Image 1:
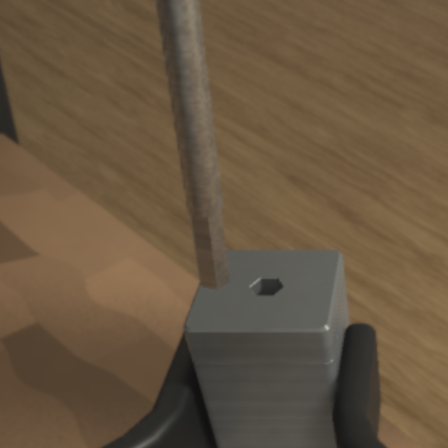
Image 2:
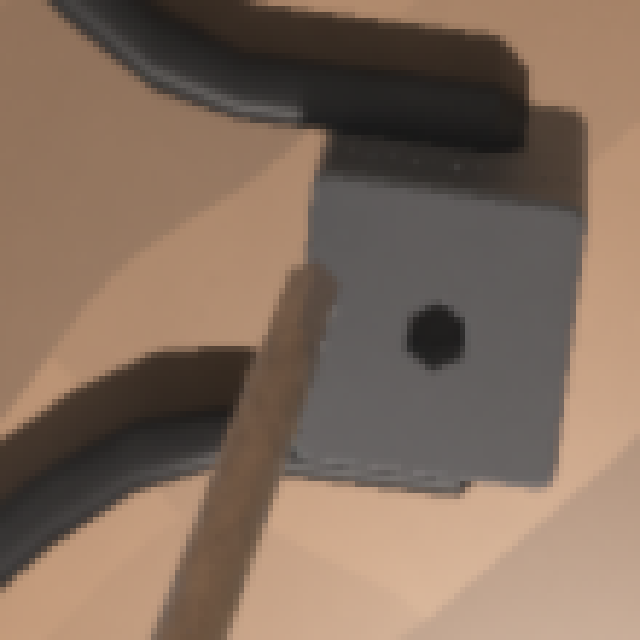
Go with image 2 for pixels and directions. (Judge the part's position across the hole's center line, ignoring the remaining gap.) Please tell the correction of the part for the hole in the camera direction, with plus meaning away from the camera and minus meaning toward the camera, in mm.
+3 mm

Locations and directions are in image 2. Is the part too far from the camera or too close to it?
Too close to the camera, by 3 mm.

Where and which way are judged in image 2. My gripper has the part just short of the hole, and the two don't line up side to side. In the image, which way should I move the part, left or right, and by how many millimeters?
Right, 8 mm

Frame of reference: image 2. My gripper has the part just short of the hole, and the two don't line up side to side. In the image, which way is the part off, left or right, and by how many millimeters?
Left, 8 mm

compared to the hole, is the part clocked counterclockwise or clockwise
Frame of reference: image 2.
clockwise

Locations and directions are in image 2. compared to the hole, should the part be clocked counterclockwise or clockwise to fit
counterclockwise

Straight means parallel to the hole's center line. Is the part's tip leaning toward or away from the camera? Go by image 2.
It's leaning toward the camera.

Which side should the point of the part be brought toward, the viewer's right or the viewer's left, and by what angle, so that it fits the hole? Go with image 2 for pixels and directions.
The viewer's left, 3°

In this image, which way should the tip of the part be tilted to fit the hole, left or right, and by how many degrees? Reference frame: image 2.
Left, 3 degrees
